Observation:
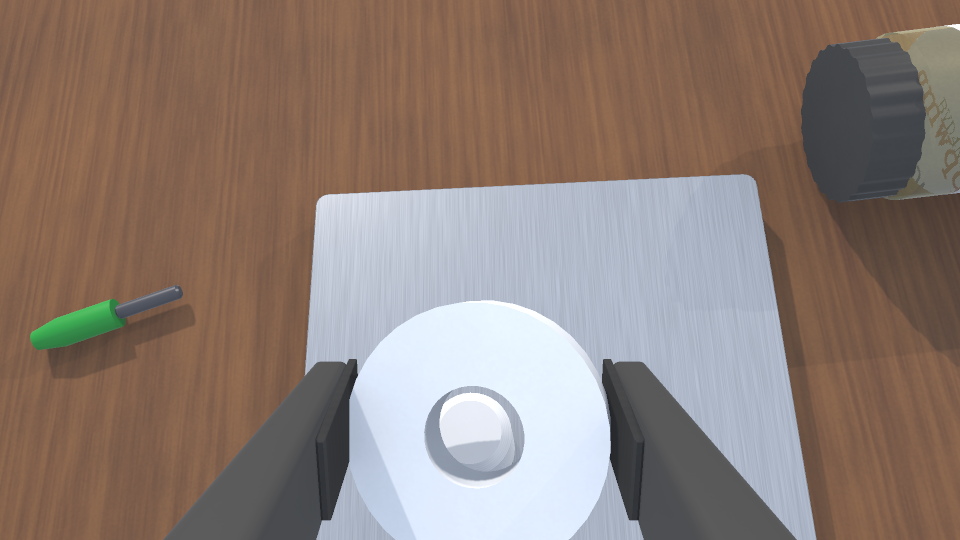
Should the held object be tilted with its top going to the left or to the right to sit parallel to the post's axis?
Right

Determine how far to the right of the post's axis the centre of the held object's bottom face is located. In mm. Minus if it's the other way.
3.7

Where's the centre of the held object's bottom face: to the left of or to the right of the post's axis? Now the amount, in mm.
3.7 mm right

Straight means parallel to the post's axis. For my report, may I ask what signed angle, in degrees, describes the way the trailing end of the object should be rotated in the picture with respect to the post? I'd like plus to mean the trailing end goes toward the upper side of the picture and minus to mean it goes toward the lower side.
+20°

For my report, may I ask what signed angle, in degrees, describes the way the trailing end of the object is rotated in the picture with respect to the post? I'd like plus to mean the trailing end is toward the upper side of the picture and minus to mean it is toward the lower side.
-20°

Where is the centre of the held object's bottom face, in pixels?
(485, 424)

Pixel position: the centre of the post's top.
(470, 431)

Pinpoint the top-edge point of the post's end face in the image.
(470, 400)

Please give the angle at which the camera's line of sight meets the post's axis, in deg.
10

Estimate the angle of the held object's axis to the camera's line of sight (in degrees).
15

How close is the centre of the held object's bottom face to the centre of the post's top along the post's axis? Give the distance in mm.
Can't tell exactly from nearly end-on: about 4 to 21 mm. A side view would help.

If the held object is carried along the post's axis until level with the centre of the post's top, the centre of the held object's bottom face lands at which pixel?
(488, 432)

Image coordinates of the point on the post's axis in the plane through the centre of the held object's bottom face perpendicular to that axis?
(465, 424)
